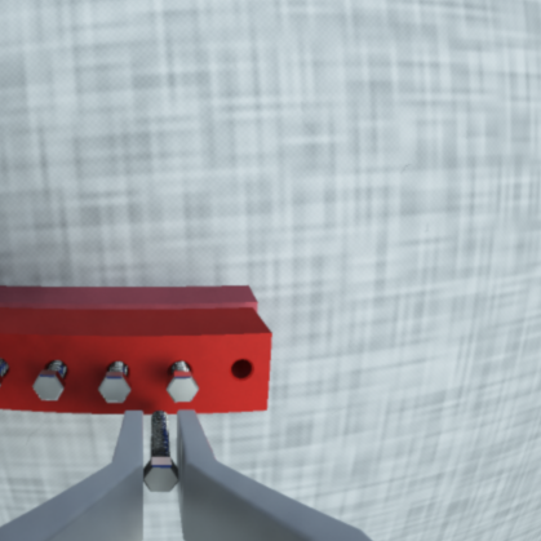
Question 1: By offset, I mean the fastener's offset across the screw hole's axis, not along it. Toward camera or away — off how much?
6.3 mm away from the camera.
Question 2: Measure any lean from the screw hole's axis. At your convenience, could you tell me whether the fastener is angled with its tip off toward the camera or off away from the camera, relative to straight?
Away
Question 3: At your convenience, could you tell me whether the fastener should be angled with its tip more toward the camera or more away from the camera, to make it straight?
Toward
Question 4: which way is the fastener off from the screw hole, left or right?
left
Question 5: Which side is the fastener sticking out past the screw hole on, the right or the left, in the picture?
left
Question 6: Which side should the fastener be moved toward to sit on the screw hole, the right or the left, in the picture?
right
